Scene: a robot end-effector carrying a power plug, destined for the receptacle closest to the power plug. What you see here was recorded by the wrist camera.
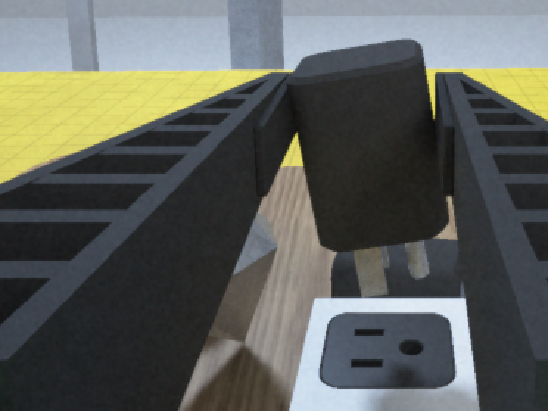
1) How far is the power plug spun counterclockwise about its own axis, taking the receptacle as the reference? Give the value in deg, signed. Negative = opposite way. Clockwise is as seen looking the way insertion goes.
-1

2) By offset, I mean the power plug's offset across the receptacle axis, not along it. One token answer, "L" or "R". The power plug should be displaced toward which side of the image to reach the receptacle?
L

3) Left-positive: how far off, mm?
-2 mm
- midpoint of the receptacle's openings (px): [388, 347]
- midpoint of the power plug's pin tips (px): [396, 278]
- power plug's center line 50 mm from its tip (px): [361, 87]
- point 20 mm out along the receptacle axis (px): [387, 275]
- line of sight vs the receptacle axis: 55°
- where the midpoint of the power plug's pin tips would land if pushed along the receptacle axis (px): [397, 345]
